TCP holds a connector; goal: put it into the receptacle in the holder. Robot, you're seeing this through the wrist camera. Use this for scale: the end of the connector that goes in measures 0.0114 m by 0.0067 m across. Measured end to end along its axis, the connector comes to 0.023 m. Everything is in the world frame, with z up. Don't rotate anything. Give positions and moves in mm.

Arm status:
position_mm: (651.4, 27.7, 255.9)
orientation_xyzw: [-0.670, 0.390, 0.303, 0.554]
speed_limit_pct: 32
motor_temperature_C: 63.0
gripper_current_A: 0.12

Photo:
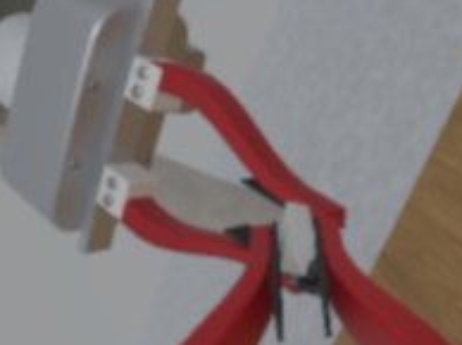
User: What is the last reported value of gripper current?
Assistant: 0.12 A
